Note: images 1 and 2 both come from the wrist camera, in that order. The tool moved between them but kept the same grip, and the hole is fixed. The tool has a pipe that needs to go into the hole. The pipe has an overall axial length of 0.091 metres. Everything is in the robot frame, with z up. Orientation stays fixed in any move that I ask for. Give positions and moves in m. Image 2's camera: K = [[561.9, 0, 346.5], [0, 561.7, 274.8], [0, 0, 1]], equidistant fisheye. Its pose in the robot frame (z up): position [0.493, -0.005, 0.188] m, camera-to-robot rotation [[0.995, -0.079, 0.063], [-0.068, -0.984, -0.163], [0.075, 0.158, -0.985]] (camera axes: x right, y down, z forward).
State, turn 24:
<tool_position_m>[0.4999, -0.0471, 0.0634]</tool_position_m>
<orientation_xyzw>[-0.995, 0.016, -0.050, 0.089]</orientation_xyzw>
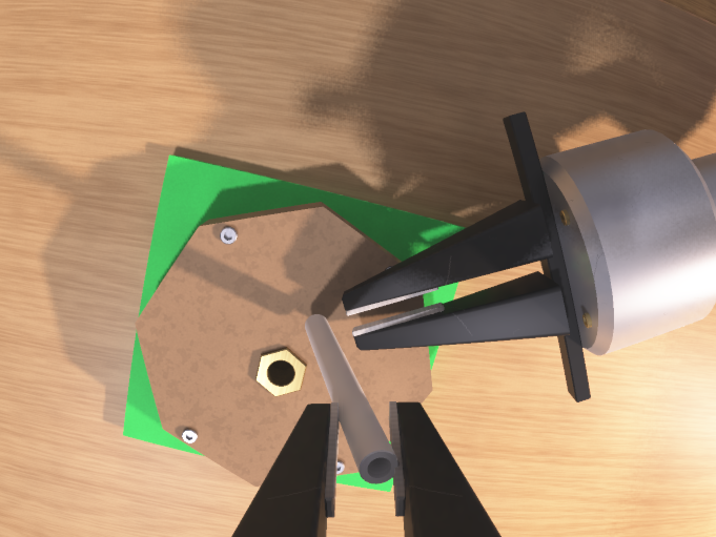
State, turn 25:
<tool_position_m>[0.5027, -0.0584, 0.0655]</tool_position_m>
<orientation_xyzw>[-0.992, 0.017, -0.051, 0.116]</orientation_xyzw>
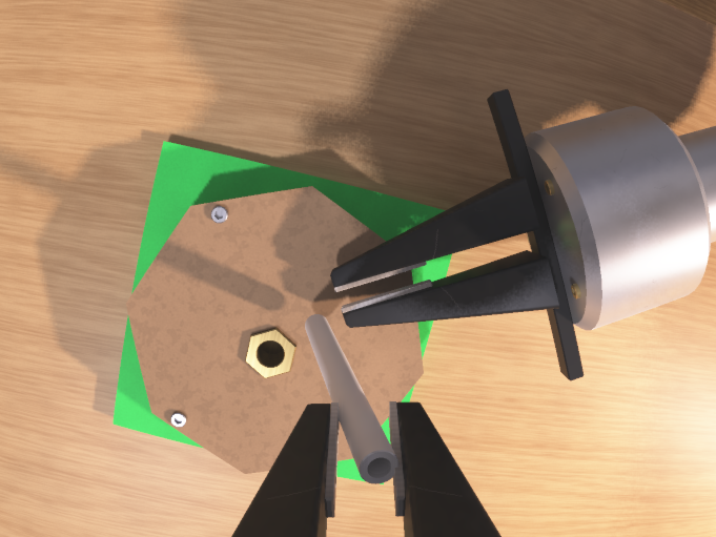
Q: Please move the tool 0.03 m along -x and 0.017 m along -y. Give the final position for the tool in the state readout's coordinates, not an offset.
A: [0.4727, -0.0754, 0.0655]
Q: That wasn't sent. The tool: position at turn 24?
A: [0.4999, -0.0471, 0.0634]
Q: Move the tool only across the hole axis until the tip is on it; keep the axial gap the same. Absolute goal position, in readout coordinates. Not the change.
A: [0.4850, -0.0697, 0.0655]
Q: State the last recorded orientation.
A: [-0.992, 0.017, -0.051, 0.116]
